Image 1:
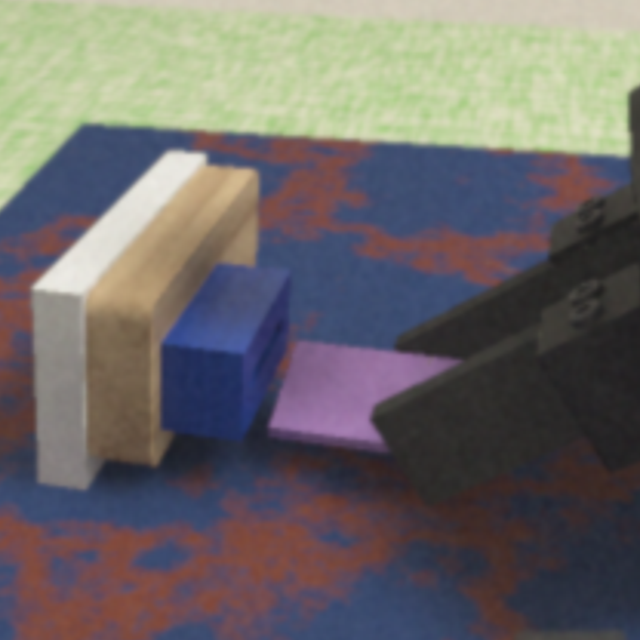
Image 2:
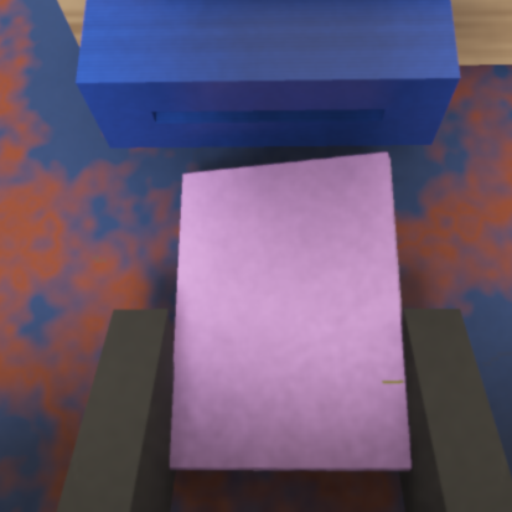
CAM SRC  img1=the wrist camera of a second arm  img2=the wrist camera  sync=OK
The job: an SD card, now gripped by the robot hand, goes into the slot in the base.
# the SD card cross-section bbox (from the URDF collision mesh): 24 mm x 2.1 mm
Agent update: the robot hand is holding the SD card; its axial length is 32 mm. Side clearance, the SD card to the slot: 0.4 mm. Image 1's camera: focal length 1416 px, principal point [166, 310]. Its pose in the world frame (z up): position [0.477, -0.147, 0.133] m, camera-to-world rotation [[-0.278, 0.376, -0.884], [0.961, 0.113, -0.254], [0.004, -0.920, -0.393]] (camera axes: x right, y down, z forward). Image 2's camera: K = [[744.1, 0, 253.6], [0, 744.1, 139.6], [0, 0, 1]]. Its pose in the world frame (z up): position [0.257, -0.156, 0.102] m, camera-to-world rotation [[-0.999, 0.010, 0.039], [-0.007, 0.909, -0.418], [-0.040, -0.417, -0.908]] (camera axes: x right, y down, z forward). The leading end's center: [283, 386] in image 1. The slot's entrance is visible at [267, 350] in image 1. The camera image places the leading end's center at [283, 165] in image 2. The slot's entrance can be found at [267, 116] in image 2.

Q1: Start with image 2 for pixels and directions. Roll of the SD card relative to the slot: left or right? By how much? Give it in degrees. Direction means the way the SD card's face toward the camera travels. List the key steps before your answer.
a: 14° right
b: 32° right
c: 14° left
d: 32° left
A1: Across its leading end, its midline runs from [186, 175] to [389, 154]
Matched to the slot, that would run from [180, 166] to [389, 164]
So it's rolled about 14° left
So: c
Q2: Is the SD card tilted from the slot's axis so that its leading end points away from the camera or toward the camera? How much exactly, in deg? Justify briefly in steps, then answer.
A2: If it were straight, the SD card would be seen about 67° from end-on
It's seen about 67° from end-on
Its back end leans 67 - 67 = 0°
So: 0°
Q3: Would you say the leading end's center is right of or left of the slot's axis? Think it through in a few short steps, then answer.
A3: Leading end at [283, 165], slot at [267, 116]
Gap along the axis ≈ 2.7 mm
Pushed straight in, it lands at [283, 144]
Its miss has a component of 15.5 px right
Scale that way ≈ 8.93 px/mm
Offset = 15.5 / 8.93 = 1.7 mm
So: Right
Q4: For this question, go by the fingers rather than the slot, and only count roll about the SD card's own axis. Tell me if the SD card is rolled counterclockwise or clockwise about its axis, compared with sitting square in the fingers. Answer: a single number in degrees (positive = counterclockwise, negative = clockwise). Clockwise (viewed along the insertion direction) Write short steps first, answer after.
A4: Across its leading end, its midline runs from [186, 175] to [389, 154]
Square in the fingers, that would run from [180, 166] to [389, 164]
So it's rolled about 14° counterclockwise
So: 14
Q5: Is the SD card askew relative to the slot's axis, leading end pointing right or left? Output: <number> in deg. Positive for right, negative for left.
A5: 0
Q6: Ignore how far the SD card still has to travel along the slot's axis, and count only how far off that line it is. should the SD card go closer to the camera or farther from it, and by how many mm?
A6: closer to the camera, 7.3 mm
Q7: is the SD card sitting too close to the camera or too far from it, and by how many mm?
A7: too far from the camera, 7.3 mm
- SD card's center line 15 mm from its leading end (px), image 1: [368, 397]
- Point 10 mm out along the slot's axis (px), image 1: [324, 357]
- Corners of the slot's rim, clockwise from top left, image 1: [282, 316], [282, 330], [251, 388], [251, 373]
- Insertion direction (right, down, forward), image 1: [-0.96, -0.11, 0.25]
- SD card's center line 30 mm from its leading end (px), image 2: [286, 447]
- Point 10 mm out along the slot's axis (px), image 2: [268, 204]
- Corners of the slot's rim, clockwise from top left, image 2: [151, 111], [385, 109], [382, 121], [155, 123]
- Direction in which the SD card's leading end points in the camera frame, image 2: [0.01, -0.91, 0.42]
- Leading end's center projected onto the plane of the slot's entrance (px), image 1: [268, 384]
